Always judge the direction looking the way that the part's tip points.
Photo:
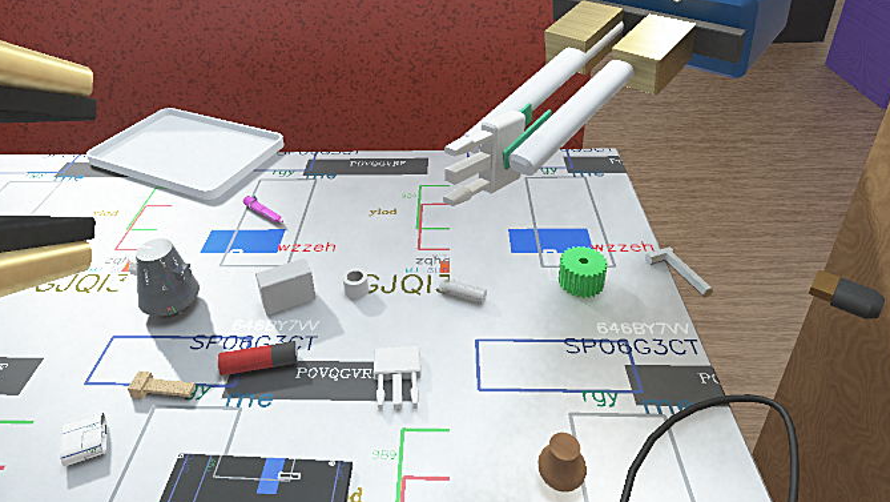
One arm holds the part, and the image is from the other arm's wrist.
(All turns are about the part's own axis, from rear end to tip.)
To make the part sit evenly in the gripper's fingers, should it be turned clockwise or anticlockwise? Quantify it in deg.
3° anticlockwise
